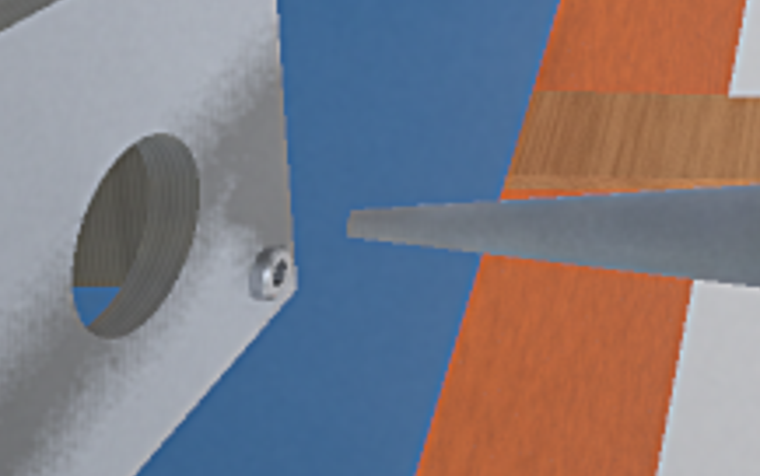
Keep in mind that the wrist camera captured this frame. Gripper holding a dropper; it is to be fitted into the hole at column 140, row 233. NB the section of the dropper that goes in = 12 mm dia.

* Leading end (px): (350, 223)
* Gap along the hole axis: 11 mm
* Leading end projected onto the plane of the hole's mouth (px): (226, 221)
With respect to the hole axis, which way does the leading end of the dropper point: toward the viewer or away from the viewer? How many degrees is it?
Toward, 9.0 deg
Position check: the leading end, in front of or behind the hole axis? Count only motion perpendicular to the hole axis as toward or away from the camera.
Behind
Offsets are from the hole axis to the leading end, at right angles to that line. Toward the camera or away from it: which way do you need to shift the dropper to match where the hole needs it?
Toward
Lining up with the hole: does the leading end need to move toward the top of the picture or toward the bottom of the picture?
Down
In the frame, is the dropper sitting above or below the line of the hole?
Above
